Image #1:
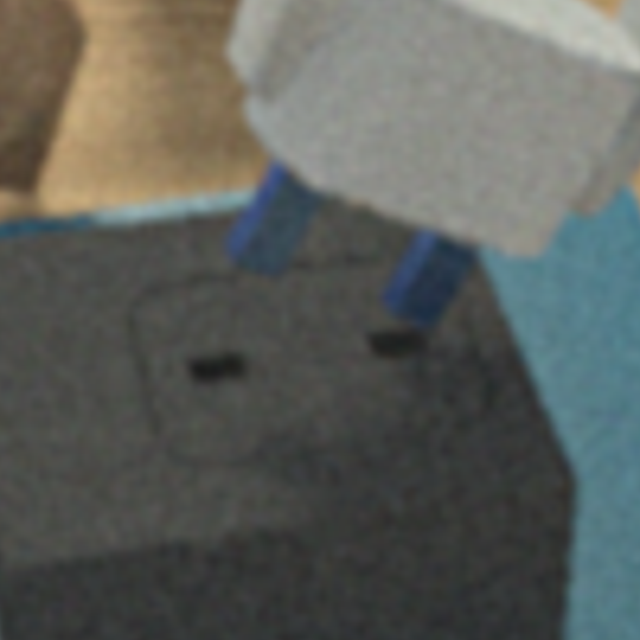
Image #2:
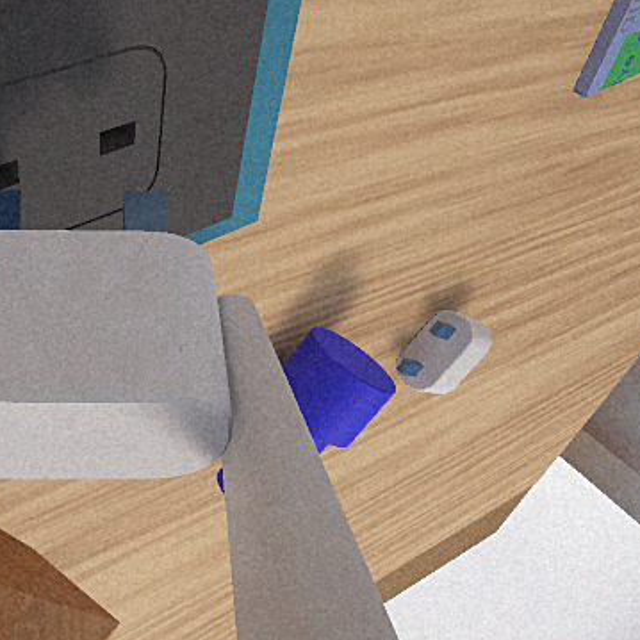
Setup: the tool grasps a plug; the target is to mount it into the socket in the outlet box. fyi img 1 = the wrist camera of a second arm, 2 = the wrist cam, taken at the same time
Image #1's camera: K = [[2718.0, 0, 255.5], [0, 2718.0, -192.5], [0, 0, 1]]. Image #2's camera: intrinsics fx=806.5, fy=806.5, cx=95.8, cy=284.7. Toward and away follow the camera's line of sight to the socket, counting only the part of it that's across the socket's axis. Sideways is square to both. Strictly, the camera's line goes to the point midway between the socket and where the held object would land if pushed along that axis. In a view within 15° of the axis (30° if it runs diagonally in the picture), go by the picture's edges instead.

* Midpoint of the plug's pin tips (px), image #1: [329, 290]
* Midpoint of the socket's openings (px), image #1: [308, 355]
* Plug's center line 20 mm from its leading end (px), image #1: [410, 150]
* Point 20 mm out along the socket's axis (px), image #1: [311, 224]
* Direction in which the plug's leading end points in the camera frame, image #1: [-0.46, 0.85, 0.24]
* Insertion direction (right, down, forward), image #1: [-0.01, 0.86, 0.51]
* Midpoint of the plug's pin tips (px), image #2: [72, 197]
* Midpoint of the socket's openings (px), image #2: [60, 157]
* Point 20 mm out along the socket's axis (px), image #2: [126, 227]
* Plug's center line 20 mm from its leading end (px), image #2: [71, 300]
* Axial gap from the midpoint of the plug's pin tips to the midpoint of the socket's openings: 8.7 mm
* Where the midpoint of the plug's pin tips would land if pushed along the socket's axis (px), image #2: [45, 168]
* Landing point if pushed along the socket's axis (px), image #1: [328, 346]
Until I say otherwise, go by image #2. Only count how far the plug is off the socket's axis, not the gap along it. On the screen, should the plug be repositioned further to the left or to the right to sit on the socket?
It should be repositioned further to the right.
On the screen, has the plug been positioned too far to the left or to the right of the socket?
It has been positioned too far to the left.
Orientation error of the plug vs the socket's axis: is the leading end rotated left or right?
Right
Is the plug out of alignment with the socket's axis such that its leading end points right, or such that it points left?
Right
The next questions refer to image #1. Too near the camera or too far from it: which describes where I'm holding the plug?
Too far from it.
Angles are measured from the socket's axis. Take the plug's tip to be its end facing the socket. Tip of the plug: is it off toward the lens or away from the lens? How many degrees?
Toward the lens, 16°
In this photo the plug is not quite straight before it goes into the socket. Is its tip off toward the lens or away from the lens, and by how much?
Toward the lens, 16°
